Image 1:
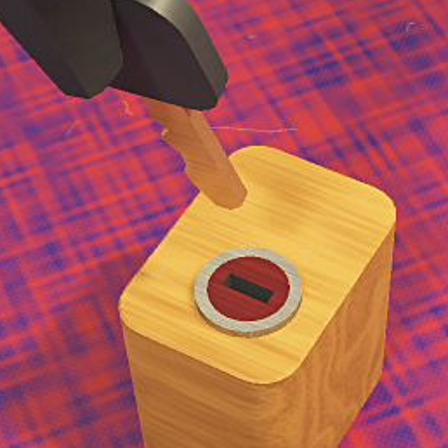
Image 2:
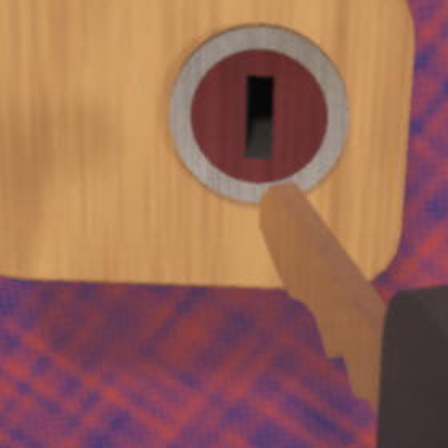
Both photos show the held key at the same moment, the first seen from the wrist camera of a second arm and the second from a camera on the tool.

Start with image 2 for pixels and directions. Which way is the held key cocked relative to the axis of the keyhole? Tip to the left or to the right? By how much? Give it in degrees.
19° left
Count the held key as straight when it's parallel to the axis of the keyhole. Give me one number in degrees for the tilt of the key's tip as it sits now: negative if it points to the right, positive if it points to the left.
+19°
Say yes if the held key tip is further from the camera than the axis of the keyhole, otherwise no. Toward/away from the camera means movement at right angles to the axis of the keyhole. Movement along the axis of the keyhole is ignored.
yes
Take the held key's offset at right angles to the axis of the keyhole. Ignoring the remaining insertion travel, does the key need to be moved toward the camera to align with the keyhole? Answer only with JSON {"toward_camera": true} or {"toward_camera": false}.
{"toward_camera": true}
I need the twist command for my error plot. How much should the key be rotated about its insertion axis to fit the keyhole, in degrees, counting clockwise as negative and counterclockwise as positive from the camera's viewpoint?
-2°
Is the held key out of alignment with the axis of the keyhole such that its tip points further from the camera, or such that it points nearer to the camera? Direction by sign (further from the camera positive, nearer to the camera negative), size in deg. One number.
-6
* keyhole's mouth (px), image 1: (248, 288)
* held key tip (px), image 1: (227, 201)
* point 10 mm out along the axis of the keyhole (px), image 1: (246, 250)
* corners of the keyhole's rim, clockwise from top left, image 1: (230, 273), (274, 292), (266, 303), (222, 284)
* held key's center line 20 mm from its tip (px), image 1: (186, 135)
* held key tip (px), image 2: (271, 211)
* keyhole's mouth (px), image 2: (259, 117)
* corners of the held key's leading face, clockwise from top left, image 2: (258, 200), (284, 197), (284, 221), (258, 225)
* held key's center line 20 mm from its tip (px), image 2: (344, 316)
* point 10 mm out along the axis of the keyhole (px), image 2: (256, 147)
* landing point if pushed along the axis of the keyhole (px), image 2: (275, 136)
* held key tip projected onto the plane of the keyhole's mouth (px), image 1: (233, 291)
